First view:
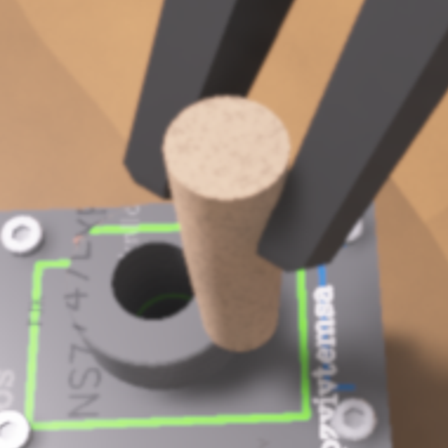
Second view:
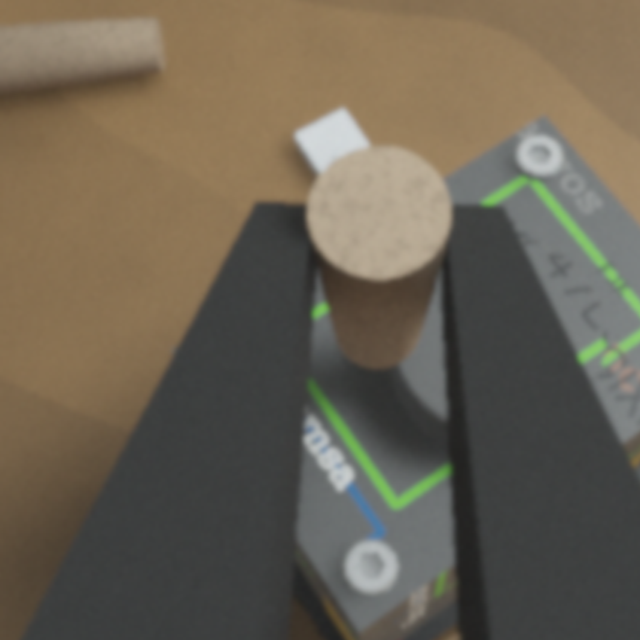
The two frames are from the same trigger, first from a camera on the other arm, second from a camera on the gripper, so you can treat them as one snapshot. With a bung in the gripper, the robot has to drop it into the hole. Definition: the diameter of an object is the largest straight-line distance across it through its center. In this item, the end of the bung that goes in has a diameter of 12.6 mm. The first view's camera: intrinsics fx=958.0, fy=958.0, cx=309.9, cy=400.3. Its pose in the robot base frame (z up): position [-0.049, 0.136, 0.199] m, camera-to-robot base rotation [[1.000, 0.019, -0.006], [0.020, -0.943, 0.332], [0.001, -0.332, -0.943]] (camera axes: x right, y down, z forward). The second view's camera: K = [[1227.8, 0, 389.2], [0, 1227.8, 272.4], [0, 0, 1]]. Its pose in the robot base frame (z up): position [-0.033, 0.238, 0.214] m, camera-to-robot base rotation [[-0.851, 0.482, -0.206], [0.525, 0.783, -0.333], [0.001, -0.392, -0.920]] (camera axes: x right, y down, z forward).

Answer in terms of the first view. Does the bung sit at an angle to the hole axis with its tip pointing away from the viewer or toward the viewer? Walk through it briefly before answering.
Tip at [240, 317]
30 mm back along its center line: [230, 192]
If it were straight, that would be at [222, 207]
The difference has a component of 13.4 px away from the viewer
At about 7.69 px/mm, that's 13.4 / 7.69 = 1.7 mm
Its back end leans asin(1.7 / 30) = 3° that way, so its tip points toward the viewer
Answer: toward
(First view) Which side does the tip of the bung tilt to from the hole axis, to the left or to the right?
left
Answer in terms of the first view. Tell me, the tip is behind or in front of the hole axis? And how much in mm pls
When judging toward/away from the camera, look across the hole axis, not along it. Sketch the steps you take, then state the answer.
The first view: tip at [240, 317], hole at [155, 280]
The second view: tip at [377, 326], hole at [498, 330]
Let g be the gap along the axis, d the offset away from the first view's camera, and s the offset to the right in the first view
s ≈ 10.6 mm
In the first view it looks -8.6 mm out along the axis: 0.47 g + 0.88 d - 0.07 s = -8.6
In the second view it looks -3.0 mm out along the axis: 0.36 g - 0.43 d - 0.83 s = -3.0
Solving: g = 3.3 mm, d = -10.7 mm
Answer: 10.7 mm in front
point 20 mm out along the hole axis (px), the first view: [131, 210]
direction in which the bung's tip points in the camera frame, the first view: [-0.03, 0.40, 0.92]
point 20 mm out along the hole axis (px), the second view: [513, 267]
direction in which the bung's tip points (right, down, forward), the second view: [-0.01, 0.32, 0.95]
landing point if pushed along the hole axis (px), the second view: [378, 336]
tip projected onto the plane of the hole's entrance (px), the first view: [241, 327]
